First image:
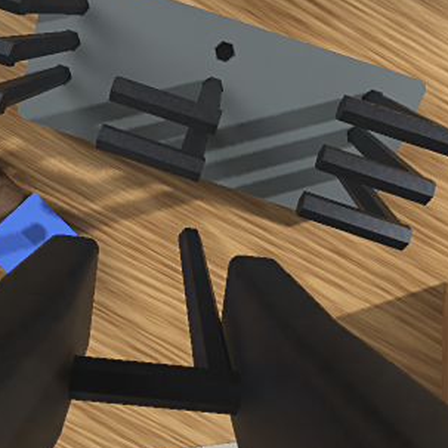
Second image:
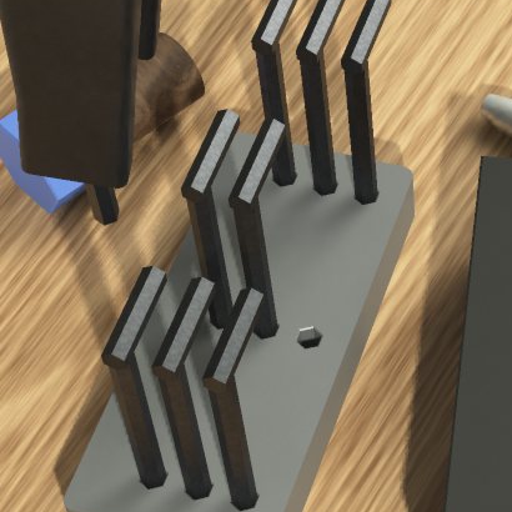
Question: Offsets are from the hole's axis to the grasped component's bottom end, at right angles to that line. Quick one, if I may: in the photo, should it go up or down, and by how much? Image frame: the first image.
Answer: Up, 42 mm
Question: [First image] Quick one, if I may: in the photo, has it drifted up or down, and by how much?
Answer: Down, 42 mm
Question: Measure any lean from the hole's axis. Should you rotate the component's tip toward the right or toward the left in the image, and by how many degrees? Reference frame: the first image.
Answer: Toward the right, 8°
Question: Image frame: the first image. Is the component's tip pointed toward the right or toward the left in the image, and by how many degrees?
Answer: Toward the left, 8°
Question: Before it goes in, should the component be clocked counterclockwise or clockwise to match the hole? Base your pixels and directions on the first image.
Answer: clockwise
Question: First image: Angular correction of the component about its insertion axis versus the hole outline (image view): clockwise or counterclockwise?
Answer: clockwise
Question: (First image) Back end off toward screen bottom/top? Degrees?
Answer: Toward screen top, 2°
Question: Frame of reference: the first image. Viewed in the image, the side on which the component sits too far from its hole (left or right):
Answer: Left
